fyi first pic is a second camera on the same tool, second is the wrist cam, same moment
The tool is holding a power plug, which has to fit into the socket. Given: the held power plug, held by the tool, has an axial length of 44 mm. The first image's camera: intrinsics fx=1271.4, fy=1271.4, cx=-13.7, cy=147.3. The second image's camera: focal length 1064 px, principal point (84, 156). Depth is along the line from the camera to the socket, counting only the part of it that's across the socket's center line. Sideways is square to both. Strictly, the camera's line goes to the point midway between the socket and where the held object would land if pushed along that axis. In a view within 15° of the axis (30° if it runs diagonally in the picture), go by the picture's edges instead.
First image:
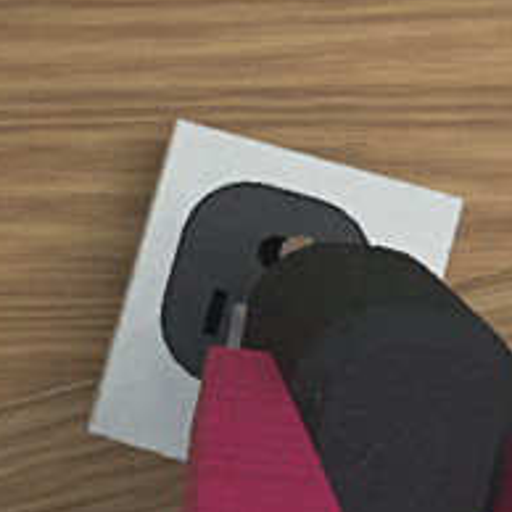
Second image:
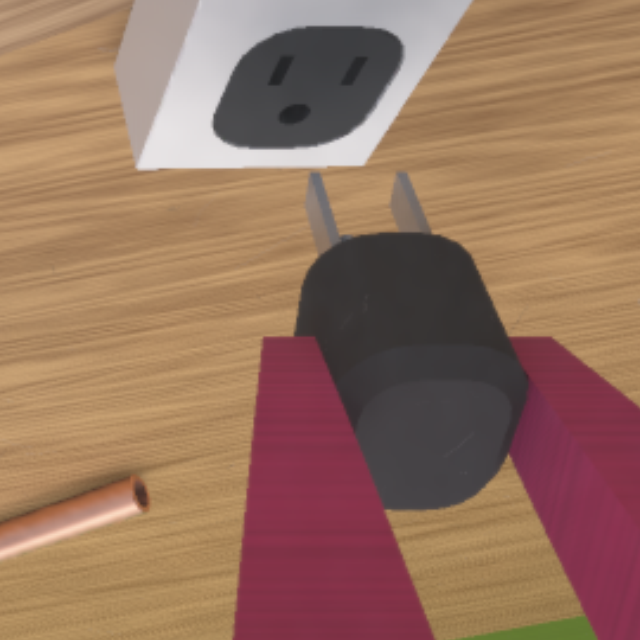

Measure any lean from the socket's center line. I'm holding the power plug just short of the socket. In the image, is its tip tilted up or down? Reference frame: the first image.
Up
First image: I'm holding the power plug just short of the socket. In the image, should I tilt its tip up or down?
Down
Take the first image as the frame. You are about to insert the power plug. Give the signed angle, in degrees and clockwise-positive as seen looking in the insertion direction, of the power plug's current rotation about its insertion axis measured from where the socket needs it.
-9°
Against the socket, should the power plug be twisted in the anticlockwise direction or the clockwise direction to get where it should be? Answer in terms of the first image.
clockwise
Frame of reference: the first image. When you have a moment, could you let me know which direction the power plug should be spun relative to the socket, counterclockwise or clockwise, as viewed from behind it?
Clockwise
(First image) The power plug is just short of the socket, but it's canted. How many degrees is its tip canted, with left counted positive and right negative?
+6°
